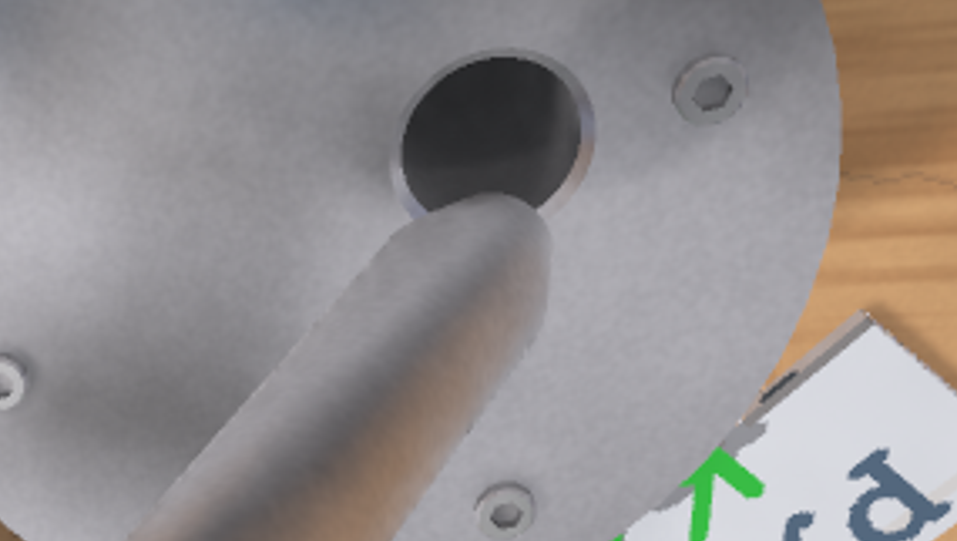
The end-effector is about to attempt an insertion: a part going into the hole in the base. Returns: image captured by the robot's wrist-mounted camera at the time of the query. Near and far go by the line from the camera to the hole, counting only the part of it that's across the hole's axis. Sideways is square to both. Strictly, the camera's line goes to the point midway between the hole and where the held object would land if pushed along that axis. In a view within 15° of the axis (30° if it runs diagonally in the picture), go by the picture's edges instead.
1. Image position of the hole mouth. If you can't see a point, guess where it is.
(491, 148)
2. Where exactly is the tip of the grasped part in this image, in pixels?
(493, 249)
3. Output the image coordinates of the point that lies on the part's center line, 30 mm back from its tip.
(315, 473)
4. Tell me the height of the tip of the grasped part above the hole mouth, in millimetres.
10.5 mm
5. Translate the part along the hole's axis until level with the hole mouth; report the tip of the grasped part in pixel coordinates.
(478, 195)
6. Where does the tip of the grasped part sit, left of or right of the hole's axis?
left
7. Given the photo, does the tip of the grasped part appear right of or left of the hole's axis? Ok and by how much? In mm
left, 1.7 mm
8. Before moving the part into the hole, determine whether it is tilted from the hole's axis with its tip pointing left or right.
right
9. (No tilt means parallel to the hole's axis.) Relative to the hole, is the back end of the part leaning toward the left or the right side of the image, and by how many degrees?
Toward the left side, 24 degrees
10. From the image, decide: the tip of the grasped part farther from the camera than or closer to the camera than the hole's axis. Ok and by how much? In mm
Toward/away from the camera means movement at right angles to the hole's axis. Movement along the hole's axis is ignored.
farther, 2.9 mm
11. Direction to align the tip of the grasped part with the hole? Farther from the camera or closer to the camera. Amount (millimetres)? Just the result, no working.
closer, 2.9 mm
